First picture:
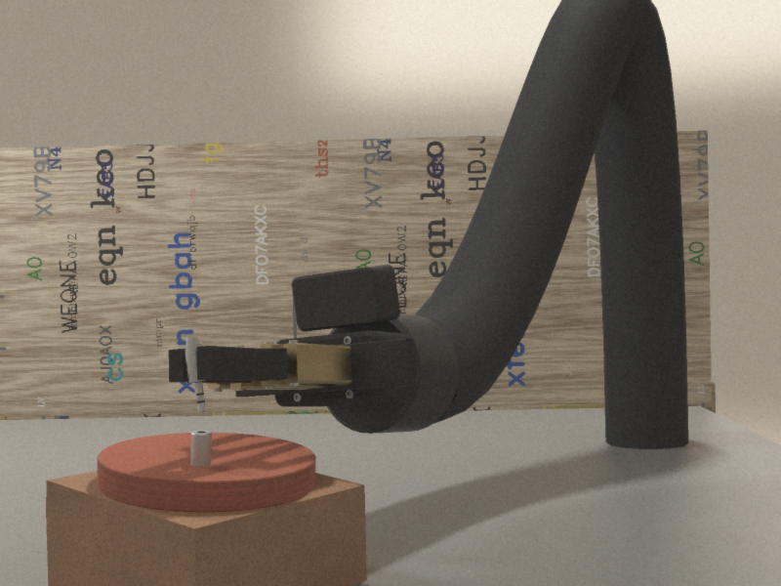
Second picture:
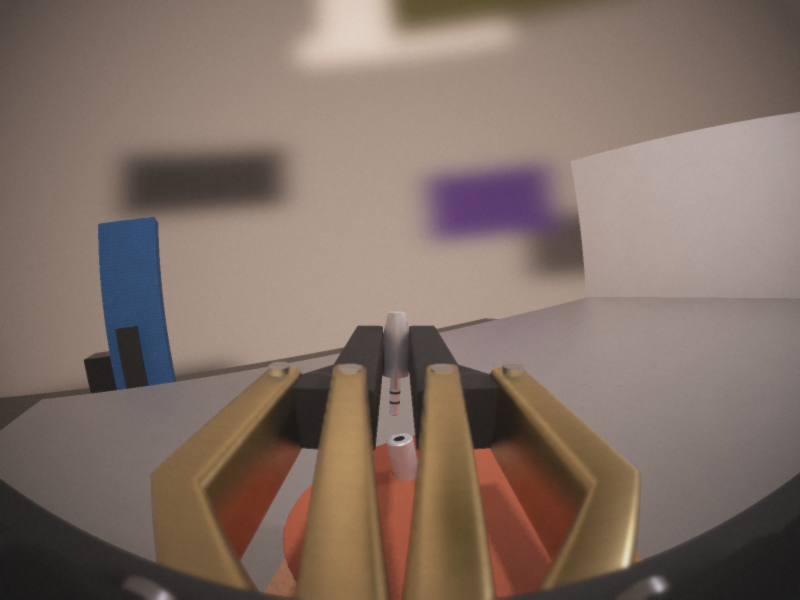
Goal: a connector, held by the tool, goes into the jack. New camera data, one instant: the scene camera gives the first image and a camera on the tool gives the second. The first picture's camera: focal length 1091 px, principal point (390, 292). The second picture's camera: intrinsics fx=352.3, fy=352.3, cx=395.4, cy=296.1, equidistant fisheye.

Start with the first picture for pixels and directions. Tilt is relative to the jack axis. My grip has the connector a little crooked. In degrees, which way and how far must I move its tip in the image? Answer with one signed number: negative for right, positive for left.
9°

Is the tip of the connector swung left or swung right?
It's swung right.

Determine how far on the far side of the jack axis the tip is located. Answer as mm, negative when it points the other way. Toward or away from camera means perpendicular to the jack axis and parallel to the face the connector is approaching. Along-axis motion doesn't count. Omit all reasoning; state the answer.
0.0

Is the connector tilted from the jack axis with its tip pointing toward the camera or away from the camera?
Toward
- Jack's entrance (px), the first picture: (201, 432)
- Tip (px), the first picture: (202, 411)
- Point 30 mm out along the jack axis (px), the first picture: (203, 367)
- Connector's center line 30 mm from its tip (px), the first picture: (193, 346)
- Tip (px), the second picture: (394, 414)
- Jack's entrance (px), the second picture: (399, 438)
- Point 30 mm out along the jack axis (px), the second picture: (383, 356)
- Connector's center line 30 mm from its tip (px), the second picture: (396, 326)
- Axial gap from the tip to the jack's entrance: 9.4 mm
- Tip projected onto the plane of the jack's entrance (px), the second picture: (399, 438)
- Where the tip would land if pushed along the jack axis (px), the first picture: (201, 432)

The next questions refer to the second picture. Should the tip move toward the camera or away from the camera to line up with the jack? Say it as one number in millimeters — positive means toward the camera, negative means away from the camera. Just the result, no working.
0.0
